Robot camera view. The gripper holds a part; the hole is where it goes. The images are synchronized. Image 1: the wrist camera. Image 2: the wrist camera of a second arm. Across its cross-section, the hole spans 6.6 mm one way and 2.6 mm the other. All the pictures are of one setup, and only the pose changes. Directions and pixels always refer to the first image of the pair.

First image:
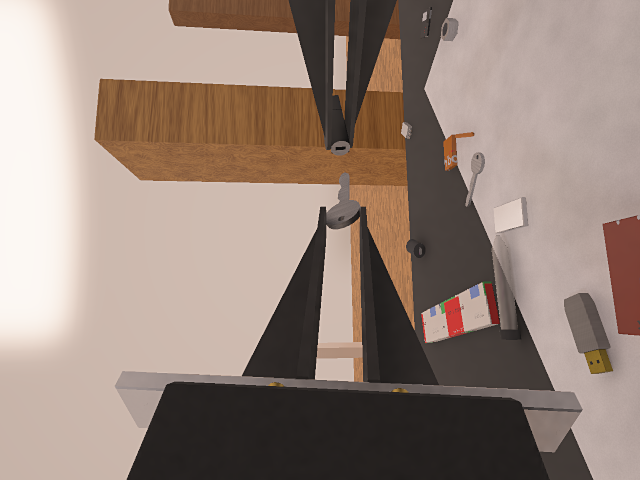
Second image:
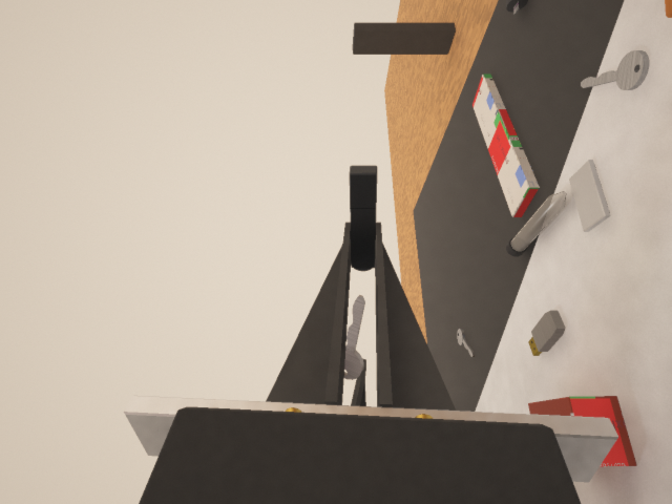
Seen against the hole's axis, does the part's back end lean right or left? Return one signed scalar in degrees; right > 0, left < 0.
-6
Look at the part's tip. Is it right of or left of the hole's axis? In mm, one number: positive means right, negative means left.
-1.2
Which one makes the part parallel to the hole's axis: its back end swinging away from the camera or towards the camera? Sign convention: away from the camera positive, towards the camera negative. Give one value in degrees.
19
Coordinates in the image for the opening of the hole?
(340, 148)
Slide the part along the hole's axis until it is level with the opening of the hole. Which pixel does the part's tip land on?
(338, 148)

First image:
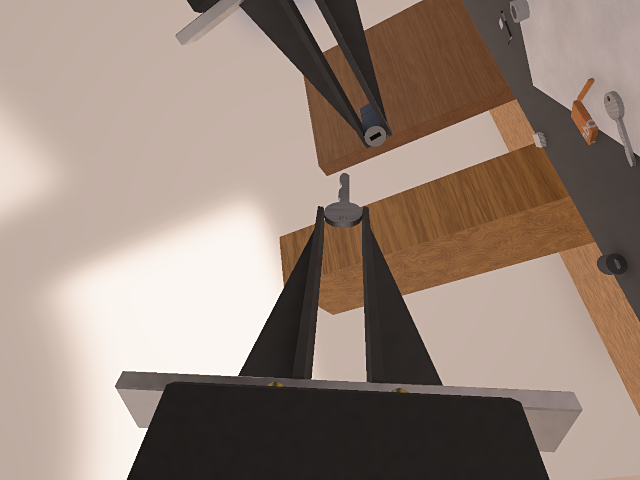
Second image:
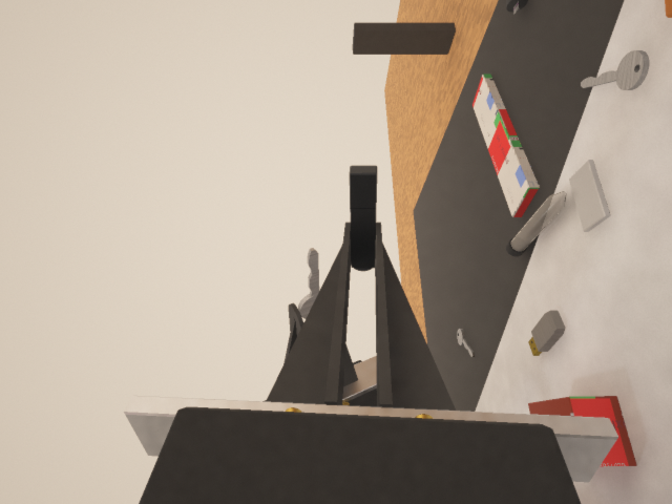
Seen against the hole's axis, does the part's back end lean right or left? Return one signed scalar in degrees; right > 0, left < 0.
-2
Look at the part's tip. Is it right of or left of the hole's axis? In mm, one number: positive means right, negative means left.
-20.4
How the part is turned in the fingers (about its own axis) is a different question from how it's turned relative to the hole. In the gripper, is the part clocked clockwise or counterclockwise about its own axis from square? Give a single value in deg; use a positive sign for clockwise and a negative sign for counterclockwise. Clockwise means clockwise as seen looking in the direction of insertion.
0
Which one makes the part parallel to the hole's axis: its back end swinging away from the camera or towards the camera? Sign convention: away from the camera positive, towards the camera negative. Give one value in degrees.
-2
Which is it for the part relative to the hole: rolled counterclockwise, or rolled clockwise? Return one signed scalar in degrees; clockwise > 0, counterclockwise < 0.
30
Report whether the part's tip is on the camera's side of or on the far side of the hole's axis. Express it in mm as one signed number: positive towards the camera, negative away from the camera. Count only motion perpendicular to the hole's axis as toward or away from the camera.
-20.5
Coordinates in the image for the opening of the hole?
(375, 136)
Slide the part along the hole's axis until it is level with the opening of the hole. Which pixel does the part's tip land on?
(344, 173)
